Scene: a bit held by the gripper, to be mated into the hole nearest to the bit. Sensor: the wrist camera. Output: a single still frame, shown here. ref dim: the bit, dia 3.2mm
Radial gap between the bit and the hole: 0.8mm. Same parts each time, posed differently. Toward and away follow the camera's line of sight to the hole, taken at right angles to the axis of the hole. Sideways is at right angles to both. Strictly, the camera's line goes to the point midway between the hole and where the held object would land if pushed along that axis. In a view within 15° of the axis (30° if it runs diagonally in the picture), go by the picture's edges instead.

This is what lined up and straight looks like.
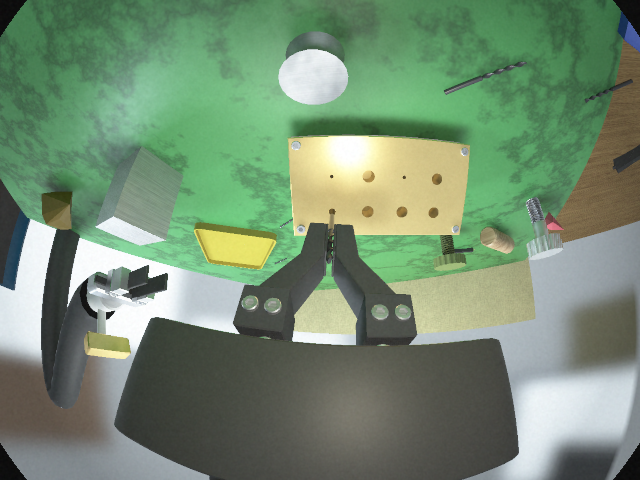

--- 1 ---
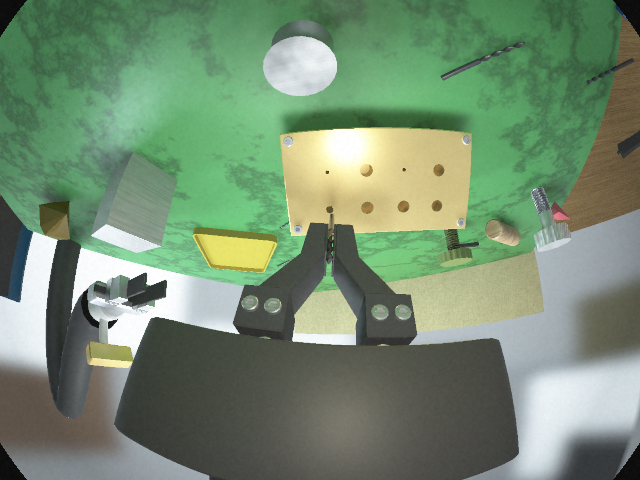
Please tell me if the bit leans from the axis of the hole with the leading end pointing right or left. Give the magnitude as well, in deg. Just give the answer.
0°
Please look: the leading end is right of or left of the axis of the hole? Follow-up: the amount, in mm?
right, 1.7 mm
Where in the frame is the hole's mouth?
[329, 209]
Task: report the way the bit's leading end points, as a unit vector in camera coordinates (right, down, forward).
[0.06, -0.40, 0.91]

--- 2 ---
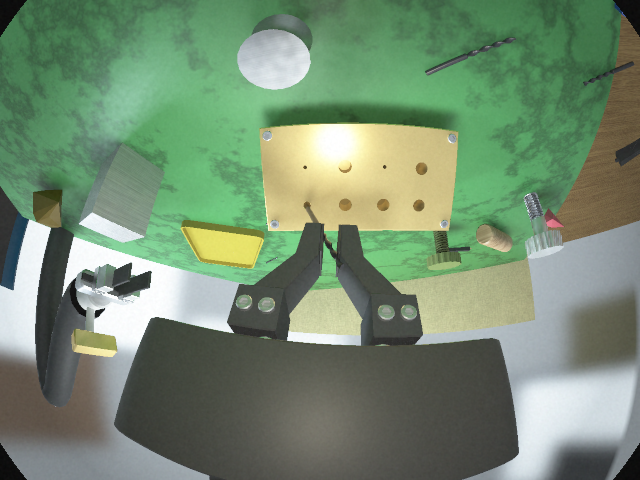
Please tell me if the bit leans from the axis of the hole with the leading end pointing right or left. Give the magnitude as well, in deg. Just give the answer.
left, 22°
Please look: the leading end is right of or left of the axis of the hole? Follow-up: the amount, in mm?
right, 1.3 mm
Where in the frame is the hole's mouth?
[307, 205]
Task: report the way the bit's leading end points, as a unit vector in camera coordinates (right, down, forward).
[-0.28, -0.52, 0.80]

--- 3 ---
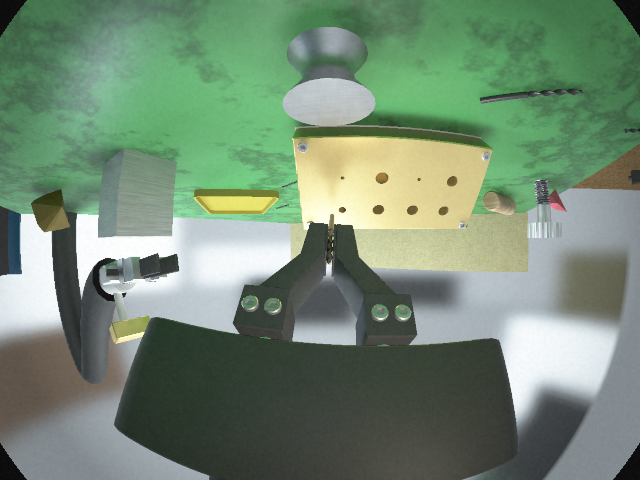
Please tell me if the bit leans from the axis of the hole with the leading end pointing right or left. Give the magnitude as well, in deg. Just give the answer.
0°
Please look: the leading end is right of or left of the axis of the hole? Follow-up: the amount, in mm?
left, 6.7 mm
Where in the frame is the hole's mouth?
[342, 210]
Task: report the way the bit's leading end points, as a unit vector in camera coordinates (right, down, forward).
[0.06, -0.40, 0.91]

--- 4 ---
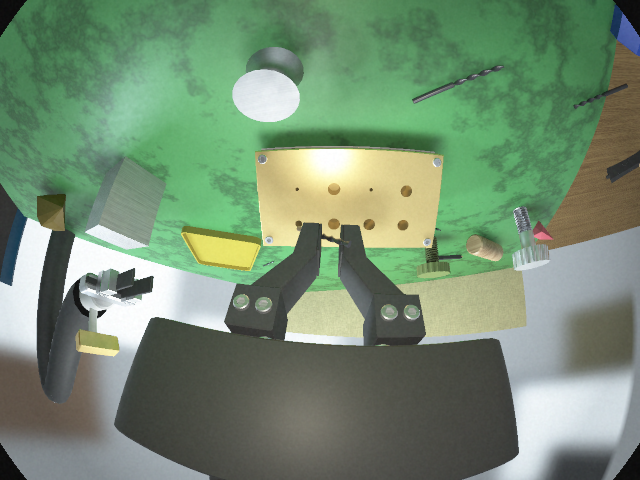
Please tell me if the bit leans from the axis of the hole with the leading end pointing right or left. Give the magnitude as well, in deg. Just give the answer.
left, 21°
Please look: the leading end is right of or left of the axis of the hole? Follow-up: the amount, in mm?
right, 1.3 mm
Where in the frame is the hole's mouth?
[298, 223]
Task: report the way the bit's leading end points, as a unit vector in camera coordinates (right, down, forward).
[-0.43, -0.15, 0.89]

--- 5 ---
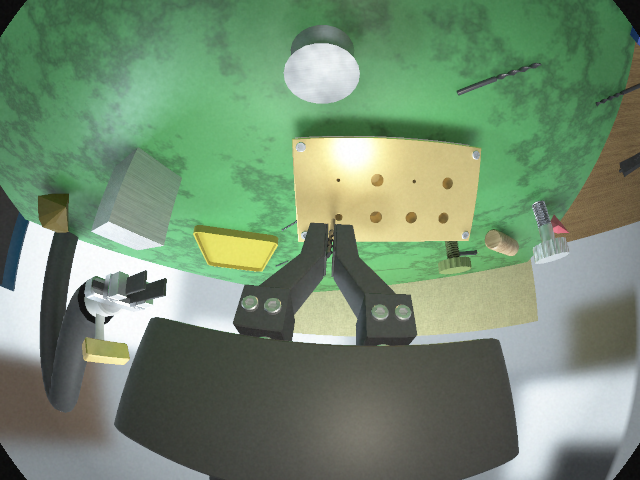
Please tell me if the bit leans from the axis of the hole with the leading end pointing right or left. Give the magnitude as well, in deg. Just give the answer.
right, 1°
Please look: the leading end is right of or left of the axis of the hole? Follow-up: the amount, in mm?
left, 3.5 mm
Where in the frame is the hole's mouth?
[338, 217]
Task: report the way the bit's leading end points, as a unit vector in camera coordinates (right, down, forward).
[0.08, -0.31, 0.95]

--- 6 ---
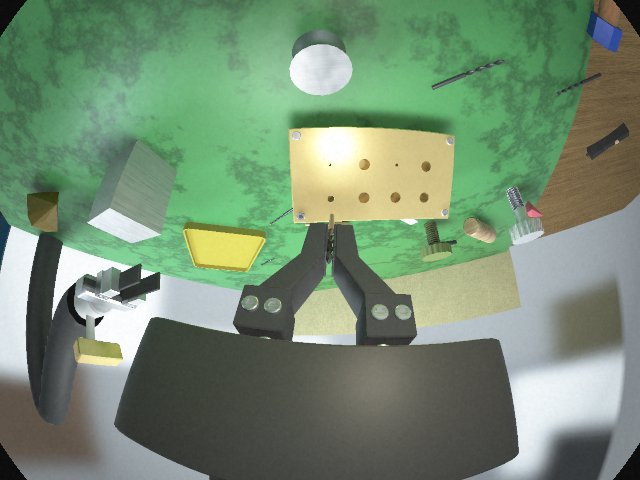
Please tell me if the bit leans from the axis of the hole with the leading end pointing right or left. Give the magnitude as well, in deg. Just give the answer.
right, 6°
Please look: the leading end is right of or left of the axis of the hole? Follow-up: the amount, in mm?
left, 0.6 mm
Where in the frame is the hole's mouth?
[330, 198]
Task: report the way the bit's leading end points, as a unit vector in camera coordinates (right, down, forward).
[0.06, -0.40, 0.91]

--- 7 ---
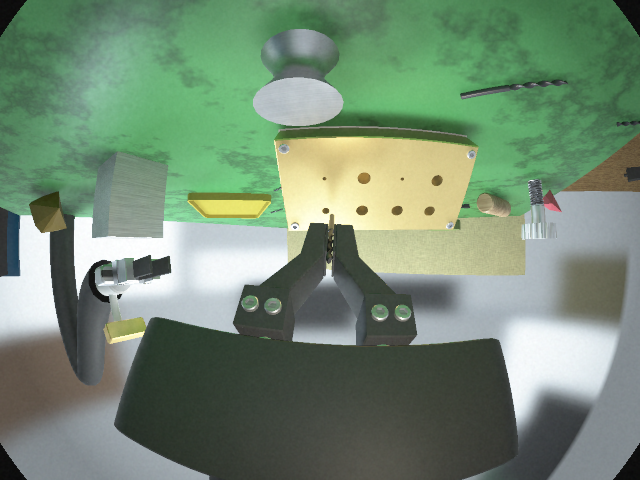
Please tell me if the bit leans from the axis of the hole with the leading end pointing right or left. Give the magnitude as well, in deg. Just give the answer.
right, 1°
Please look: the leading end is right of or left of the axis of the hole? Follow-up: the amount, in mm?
right, 4.1 mm
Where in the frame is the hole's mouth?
[325, 210]
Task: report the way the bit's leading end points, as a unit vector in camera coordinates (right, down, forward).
[0.06, -0.40, 0.91]
